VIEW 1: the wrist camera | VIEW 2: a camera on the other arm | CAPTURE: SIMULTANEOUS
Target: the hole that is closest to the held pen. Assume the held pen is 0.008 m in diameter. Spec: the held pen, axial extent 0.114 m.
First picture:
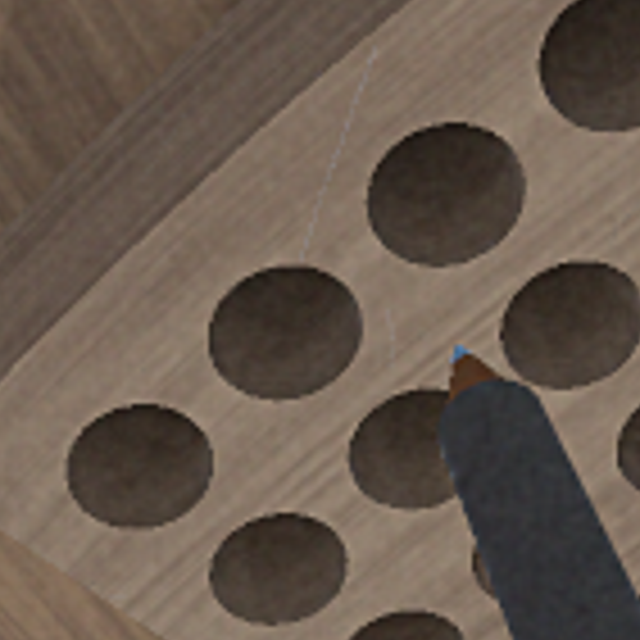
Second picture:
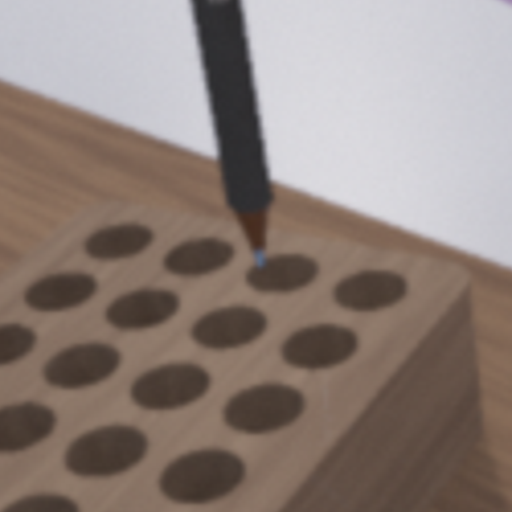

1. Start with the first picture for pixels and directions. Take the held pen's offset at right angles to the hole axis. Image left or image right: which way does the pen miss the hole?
Image left
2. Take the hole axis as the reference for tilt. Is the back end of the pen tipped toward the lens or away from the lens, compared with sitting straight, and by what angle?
Toward the lens, 4°
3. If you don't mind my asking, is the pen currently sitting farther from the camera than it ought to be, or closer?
closer
